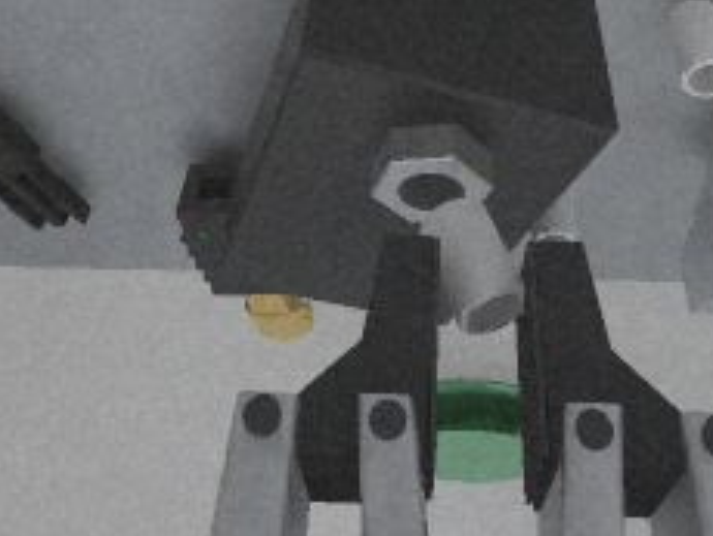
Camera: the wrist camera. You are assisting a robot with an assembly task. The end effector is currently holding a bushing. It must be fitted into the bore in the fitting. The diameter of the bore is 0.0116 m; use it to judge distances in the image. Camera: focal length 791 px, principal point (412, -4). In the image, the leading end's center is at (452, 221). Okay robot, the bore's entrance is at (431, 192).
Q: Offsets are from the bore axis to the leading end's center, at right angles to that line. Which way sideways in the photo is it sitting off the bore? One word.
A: right
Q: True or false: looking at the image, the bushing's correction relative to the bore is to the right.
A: False
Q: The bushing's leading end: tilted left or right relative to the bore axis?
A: Left
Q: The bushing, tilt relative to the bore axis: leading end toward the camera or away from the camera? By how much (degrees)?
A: Away, 4 deg
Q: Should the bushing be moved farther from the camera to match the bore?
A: Yes
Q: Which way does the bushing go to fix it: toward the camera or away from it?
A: Away from the camera, 3 mm.
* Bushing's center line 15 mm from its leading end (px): (490, 302)
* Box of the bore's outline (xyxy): [397, 173, 465, 211]
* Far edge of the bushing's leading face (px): (452, 241)
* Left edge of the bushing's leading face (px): (419, 231)
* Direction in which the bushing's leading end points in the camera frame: [-0.33, -0.59, 0.74]
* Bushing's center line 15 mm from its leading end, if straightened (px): (452, 312)
